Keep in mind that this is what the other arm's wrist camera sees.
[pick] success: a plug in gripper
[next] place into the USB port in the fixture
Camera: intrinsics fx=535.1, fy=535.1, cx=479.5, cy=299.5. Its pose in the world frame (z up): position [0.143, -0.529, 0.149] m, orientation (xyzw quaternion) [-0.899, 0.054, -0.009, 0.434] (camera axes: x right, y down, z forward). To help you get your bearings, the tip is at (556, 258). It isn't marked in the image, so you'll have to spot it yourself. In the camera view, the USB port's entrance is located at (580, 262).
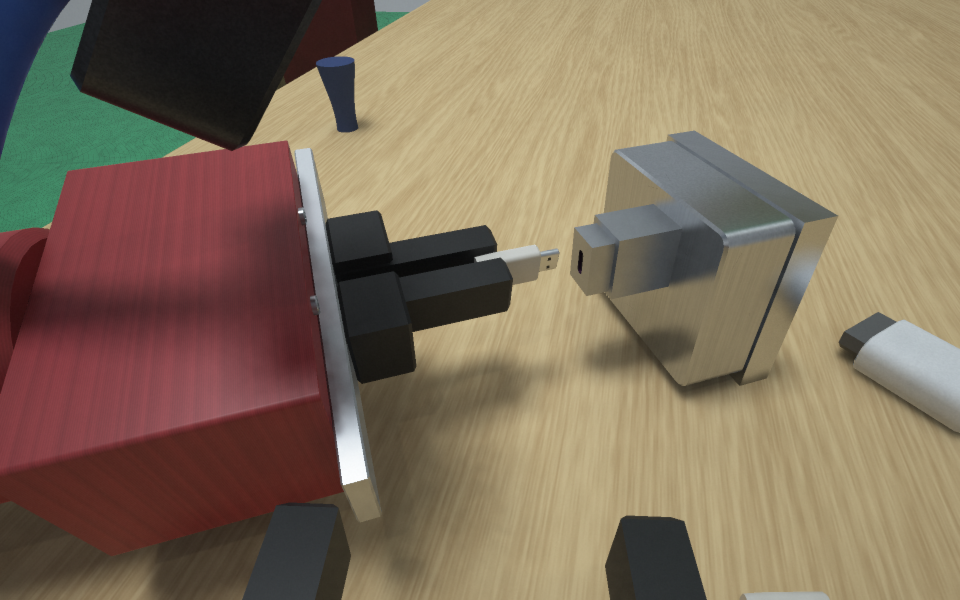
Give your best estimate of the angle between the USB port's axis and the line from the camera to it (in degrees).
67

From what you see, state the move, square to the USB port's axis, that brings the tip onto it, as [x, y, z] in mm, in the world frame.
[0.3, -1.6, -2.2]

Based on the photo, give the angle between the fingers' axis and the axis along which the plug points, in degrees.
0

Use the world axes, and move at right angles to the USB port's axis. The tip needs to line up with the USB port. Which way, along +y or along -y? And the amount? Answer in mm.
1.6 mm -y

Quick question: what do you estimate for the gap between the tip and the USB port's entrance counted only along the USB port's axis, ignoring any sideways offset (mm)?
7.8

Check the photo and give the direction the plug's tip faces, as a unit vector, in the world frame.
[0.98, 0.19, 0.00]

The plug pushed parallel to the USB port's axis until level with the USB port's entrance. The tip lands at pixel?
(578, 253)

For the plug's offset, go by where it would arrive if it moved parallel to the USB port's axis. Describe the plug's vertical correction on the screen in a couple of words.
Move it down

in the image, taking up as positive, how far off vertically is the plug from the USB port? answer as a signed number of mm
+2.7 mm

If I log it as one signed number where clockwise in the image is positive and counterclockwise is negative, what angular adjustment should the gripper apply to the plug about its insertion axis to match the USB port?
-12°

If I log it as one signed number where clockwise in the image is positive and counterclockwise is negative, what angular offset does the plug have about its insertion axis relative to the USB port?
12°

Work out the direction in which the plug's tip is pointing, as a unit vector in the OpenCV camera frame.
[0.96, -0.20, 0.21]

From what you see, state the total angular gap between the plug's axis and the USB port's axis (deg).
0
